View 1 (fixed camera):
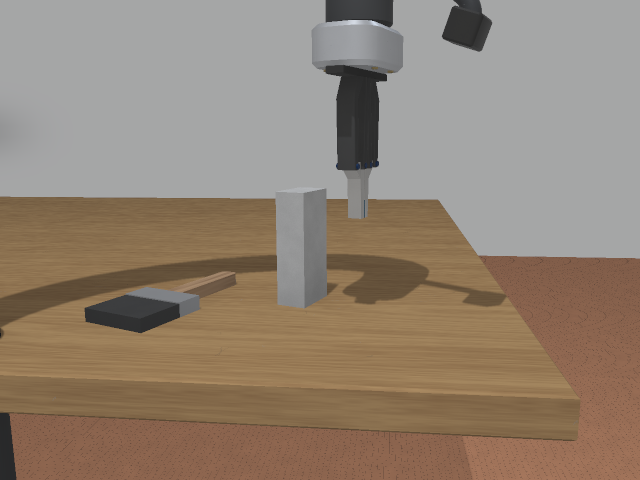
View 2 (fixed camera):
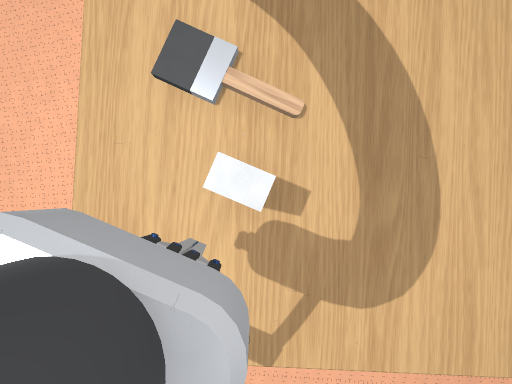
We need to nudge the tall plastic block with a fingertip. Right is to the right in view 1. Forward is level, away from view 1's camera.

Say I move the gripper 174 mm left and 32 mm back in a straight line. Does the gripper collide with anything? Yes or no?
No
